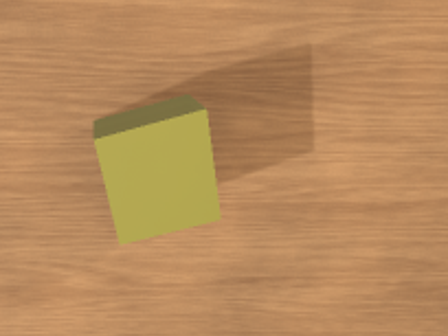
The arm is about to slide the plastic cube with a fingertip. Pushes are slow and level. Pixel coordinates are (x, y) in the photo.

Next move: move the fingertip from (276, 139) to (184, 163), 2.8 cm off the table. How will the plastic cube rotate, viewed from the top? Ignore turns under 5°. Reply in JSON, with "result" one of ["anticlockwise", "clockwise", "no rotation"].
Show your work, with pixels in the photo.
In the photo, it goes mostly left.
The center of mass is at (154, 168).
The push's line passes through the center of mass.
Pushing left, through the center of mass, slides it with almost no turn.
Answer: {"result": "no rotation"}
